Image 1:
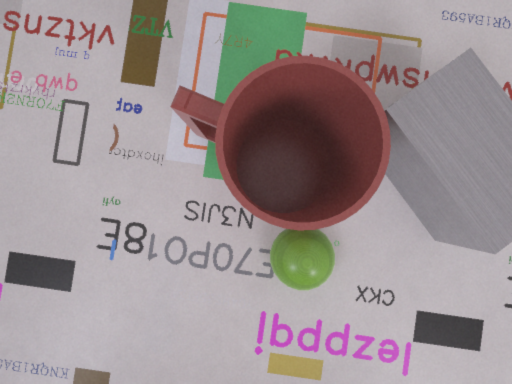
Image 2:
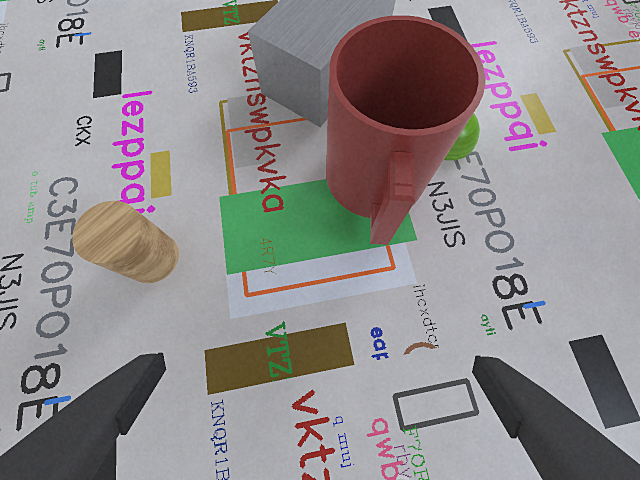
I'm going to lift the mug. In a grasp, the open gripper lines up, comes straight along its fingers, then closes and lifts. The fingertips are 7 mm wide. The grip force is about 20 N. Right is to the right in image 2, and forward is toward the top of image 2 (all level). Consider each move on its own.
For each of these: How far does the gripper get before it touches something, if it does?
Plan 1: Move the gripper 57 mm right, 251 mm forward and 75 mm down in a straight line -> About 124 mm
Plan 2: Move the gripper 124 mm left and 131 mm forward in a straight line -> All the way
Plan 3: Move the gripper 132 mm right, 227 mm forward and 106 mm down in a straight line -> About 141 mm
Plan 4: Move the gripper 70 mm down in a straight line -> All the way
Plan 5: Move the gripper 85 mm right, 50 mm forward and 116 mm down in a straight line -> About 147 mm
